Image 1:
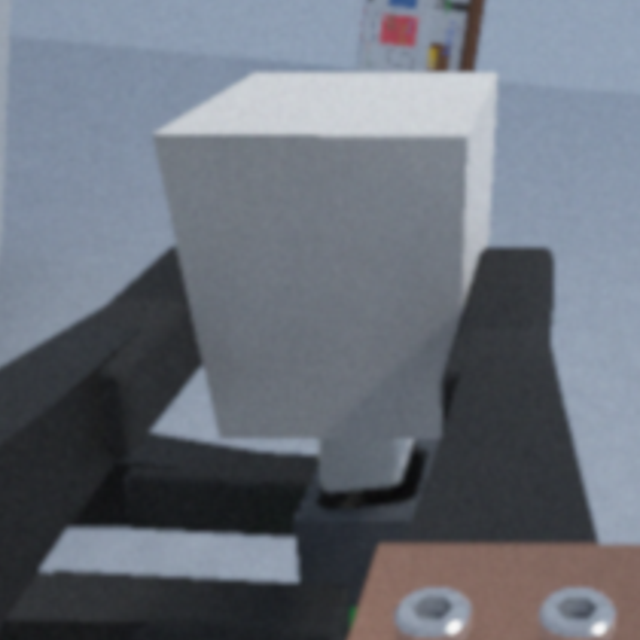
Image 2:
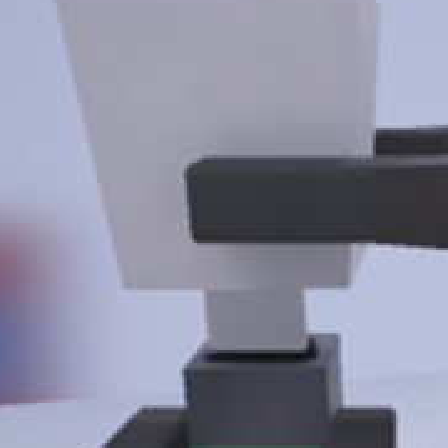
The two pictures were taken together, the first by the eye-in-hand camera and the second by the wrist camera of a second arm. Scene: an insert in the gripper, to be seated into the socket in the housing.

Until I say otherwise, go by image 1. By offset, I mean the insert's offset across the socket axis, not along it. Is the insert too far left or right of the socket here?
left

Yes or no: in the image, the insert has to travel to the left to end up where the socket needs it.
No

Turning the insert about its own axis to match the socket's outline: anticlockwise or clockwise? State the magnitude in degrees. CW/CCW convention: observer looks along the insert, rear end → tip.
0 deg

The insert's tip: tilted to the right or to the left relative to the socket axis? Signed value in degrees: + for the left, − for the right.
0

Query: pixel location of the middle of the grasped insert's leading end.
(370, 462)

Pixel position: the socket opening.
(376, 473)

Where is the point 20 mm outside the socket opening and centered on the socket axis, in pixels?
(368, 337)

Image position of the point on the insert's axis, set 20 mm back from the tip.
(361, 325)

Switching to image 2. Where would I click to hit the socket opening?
(265, 348)

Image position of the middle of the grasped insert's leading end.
(263, 340)

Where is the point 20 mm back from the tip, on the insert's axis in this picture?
(253, 212)

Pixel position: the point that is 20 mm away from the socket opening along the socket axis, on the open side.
(256, 222)

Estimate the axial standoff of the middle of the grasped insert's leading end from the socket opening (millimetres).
2

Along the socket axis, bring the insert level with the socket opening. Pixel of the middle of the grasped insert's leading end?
(264, 350)

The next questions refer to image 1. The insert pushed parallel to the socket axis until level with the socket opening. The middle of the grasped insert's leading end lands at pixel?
(370, 473)
